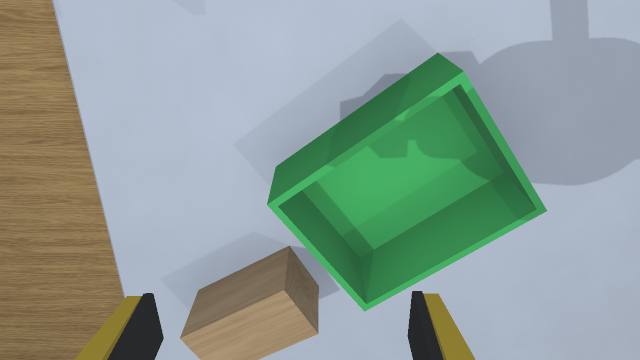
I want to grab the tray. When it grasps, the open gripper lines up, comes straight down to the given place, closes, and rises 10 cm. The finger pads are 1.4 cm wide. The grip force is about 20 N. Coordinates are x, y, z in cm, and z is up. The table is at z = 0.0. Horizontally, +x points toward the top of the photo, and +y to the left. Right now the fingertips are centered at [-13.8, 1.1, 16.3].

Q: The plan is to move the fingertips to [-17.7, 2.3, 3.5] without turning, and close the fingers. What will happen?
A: It's held firmly, and lifts cleanly.

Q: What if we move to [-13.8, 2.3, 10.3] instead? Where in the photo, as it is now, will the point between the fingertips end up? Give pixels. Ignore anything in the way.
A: [264, 196]

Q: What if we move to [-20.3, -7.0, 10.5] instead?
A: [493, 334]
